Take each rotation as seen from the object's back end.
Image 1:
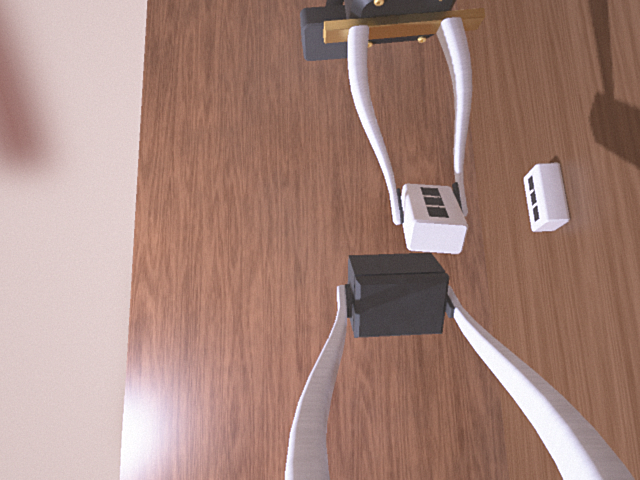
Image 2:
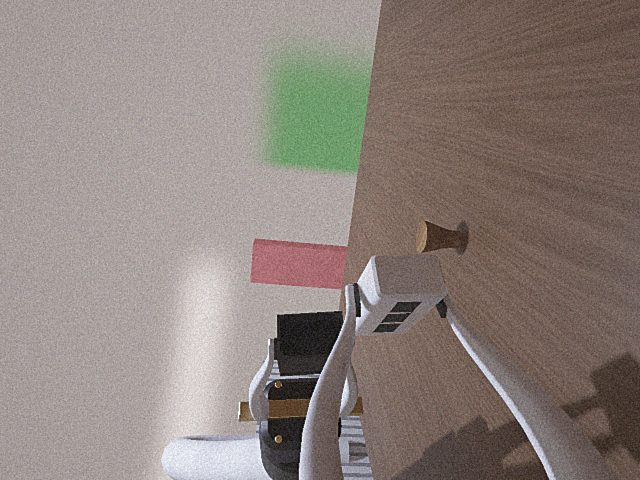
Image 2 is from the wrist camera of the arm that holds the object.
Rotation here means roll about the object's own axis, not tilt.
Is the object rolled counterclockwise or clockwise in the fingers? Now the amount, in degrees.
6 degrees counterclockwise
